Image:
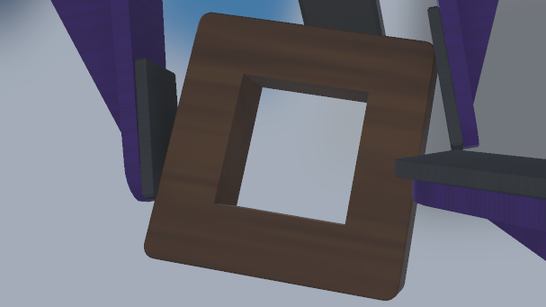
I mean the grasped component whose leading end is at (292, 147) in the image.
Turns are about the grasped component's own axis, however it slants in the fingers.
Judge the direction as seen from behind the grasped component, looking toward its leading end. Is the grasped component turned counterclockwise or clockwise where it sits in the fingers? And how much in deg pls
counterclockwise, 18°
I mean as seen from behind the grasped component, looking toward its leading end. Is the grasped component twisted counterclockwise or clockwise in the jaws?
counterclockwise
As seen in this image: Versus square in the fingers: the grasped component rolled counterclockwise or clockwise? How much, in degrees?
clockwise, 18°
